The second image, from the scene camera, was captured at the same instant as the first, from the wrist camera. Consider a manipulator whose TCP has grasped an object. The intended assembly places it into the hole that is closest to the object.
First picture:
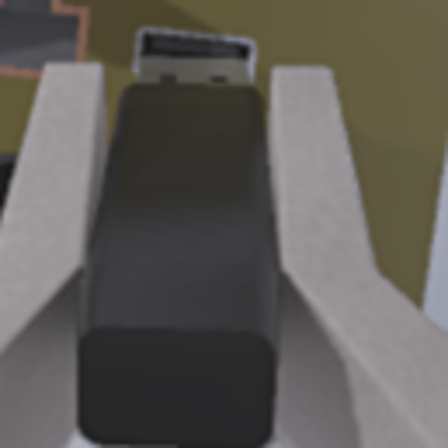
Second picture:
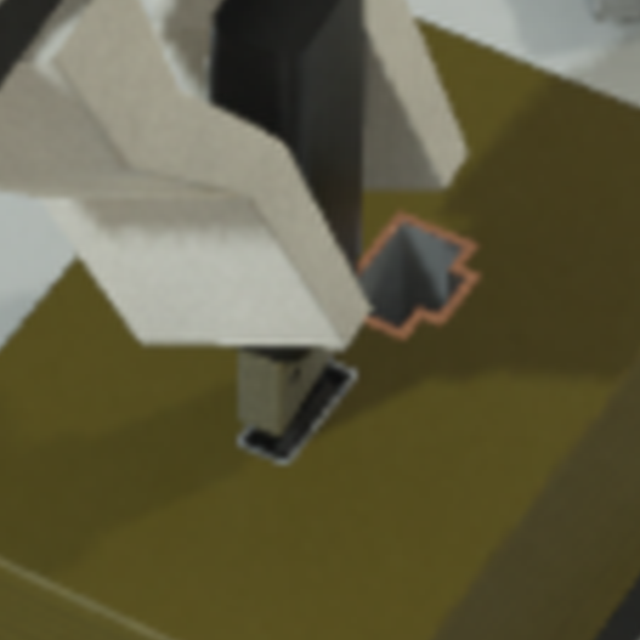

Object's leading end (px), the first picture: (194, 77)
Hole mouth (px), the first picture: (194, 57)
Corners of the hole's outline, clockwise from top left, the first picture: (141, 30), (252, 43), (247, 84), (137, 72)
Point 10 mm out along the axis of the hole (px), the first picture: (193, 100)
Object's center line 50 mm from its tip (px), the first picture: (176, 373)
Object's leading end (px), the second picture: (287, 386)
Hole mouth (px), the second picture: (297, 408)
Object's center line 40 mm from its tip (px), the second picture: (287, 88)
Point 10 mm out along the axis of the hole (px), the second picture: (292, 338)
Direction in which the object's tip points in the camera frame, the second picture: [0.03, 0.53, 0.85]
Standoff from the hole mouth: 2.8 mm
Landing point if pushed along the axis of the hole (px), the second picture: (288, 405)
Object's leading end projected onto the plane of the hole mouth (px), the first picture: (194, 65)

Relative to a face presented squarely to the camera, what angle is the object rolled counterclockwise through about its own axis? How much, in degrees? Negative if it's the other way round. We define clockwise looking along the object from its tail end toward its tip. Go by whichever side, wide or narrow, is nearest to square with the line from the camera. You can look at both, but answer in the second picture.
-26

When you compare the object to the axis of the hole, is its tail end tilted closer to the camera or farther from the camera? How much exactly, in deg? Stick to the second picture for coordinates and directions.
Closer, 1°

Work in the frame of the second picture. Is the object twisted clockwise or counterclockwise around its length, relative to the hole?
Counterclockwise

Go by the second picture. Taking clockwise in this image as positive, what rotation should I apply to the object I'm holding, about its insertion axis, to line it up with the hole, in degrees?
+6°

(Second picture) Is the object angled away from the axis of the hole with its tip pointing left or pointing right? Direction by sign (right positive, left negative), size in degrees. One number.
-3

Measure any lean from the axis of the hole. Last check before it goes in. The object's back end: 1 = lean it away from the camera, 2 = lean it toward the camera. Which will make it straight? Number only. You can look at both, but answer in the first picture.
1

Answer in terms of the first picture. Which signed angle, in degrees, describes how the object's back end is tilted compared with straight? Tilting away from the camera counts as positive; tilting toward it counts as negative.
-3°
